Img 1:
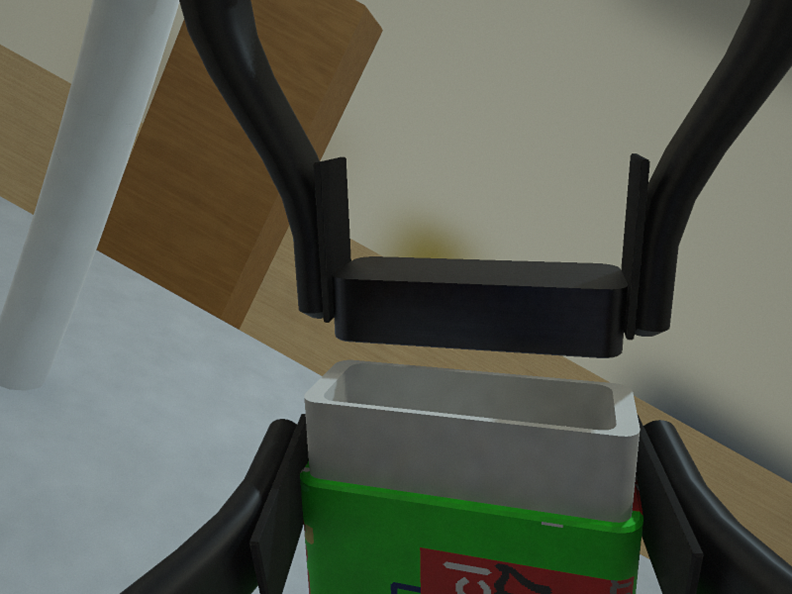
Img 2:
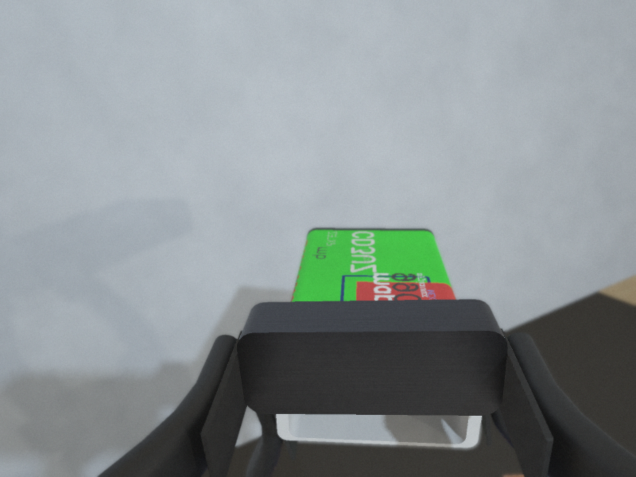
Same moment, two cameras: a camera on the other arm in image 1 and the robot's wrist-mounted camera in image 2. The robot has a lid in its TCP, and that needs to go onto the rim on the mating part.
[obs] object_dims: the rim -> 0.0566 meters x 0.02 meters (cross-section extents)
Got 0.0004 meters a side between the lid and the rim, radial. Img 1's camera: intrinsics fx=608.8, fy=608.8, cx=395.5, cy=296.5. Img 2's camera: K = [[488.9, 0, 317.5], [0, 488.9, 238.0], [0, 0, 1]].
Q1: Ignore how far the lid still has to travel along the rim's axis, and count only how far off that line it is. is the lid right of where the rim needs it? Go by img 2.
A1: no
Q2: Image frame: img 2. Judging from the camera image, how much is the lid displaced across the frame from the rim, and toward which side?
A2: 1.5 mm toward the left
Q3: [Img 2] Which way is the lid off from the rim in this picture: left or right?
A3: left
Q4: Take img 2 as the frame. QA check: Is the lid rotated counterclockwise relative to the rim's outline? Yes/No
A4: Yes
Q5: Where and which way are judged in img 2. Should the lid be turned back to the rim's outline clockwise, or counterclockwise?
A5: clockwise
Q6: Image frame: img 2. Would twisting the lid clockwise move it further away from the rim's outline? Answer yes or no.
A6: No
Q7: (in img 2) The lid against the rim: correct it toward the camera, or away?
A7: away
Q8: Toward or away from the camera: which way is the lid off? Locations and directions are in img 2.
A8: Toward the camera
